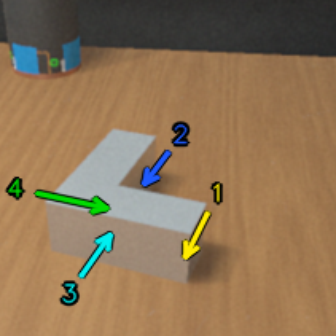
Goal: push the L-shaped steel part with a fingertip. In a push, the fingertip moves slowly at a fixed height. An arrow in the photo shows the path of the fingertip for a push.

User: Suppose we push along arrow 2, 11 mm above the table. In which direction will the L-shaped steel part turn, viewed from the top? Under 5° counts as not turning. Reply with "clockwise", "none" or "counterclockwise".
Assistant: none
